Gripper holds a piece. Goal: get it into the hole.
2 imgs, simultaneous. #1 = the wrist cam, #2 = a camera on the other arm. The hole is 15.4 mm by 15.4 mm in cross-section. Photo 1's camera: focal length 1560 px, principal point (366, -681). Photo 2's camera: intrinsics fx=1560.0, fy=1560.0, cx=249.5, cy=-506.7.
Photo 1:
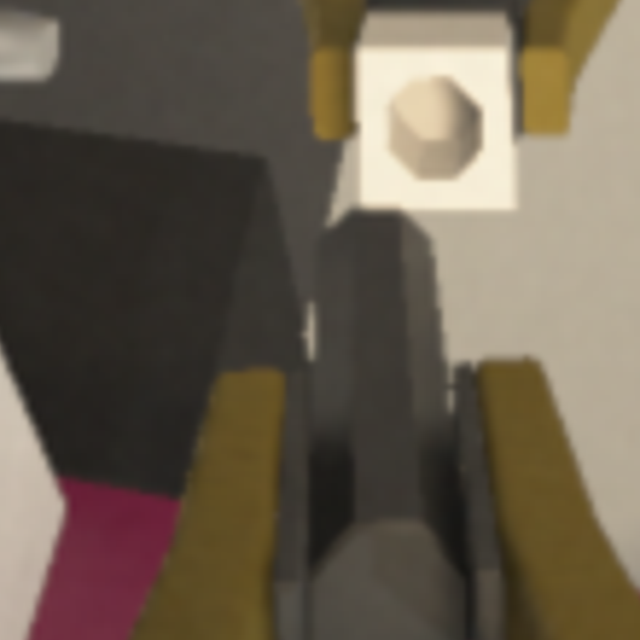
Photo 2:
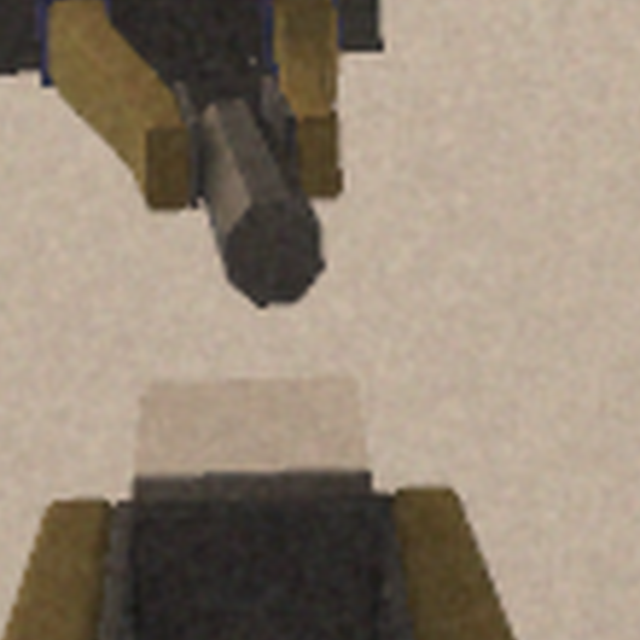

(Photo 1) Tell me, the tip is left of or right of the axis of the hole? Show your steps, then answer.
Tip at (374, 263), hole at (434, 128)
Gap along the axis ≈ 54.0 mm
Pushed straight in, it lands at (406, 108)
Its miss has a component of 30.9 px left
Scale that way ≈ 6.33 px/mm
Offset = 30.9 / 6.33 = 4.9 mm
Final answer: left
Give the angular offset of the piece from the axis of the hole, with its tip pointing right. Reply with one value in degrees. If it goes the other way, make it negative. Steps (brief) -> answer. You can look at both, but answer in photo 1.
Tip at (374, 263)
50 mm back along its center line: (386, 543)
If it were straight, that would be at (325, 507)
The difference has a component of 66.6 px right
At about 10.8 px/mm, that's 66.6 / 10.8 = 6.2 mm
Its tail end leans asin(6.2 / 50) = 7° that way, so its tip points left
Final answer: -7
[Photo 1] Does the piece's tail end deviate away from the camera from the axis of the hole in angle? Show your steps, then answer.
If it were straight, the piece would be seen about 24° from end-on
It's seen about 27° from end-on
Its tail end leans 27 - 24 = 3° away from the camera, so its tip points towards the camera
Final answer: yes
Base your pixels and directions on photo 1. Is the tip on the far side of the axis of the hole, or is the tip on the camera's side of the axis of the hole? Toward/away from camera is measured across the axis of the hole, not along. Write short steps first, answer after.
Photo 1: tip at (374, 263), hole at (434, 128)
Photo 2: tip at (275, 254), hole at (251, 489)
Let g be the gap along the axis, d the offset away from photo 1's camera, and s the offset to the right in photo 1
s ≈ -4.9 mm
In photo 1 it looks 16.3 mm out along the axis: 0.34 g + 0.94 d + 0.02 s = 16.3
In photo 2 it looks 28.9 mm out along the axis: 0.49 g - 0.85 d - 0.2 s = 28.9
Solving: g = 53.6 mm, d = -1.9 mm
Final answer: camera's side
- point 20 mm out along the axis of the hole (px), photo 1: (426, 179)
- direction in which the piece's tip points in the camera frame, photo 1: [-0.02, 0.08, 1.00]
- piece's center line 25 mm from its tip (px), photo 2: (253, 200)
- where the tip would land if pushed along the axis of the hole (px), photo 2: (289, 460)
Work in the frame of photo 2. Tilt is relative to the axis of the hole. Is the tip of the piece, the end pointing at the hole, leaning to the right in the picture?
Yes
